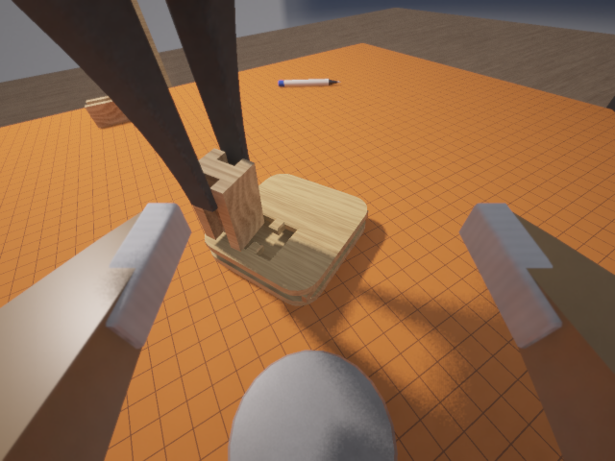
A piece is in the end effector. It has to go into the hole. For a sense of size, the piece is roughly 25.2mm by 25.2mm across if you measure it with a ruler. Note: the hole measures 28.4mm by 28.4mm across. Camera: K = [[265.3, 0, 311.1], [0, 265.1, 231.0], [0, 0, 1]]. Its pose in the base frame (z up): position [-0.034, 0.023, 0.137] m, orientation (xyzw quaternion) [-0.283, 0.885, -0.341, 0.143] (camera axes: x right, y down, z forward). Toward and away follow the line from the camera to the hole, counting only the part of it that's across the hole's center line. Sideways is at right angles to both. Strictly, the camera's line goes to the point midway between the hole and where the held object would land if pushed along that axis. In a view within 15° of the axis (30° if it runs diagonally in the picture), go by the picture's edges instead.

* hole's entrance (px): x=265, y=234
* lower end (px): x=236, y=229
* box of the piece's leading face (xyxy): [207, 210, 263, 250]
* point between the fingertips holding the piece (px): x=224, y=190
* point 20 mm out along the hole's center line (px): x=259, y=211
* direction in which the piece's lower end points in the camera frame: [-0.03, 0.62, 0.78]
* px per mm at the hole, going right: 1.6
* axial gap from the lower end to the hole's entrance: 4.5 mm
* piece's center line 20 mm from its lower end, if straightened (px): x=226, y=204
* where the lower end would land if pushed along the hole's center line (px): x=238, y=234
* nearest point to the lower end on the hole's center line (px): x=264, y=229

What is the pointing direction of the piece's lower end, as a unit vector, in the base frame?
[0.12, -0.01, -0.99]

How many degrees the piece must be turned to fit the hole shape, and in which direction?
6° clockwise

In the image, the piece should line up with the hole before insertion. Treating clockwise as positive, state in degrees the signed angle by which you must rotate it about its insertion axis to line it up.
+6°

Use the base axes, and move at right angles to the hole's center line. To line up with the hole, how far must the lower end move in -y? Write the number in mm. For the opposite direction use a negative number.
9.3

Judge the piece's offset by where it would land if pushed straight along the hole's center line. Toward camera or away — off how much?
8.3 mm away from the camera.

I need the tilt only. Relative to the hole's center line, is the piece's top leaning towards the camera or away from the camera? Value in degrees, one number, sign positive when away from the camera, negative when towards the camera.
-6

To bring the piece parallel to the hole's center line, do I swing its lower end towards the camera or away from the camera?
towards

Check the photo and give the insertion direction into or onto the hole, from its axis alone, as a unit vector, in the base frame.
[0.00, 0.00, -1.00]

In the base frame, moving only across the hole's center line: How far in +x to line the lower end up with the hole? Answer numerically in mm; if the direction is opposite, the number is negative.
-15.4

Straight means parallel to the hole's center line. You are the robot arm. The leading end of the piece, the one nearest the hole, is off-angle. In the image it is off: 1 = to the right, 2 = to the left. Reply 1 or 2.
2
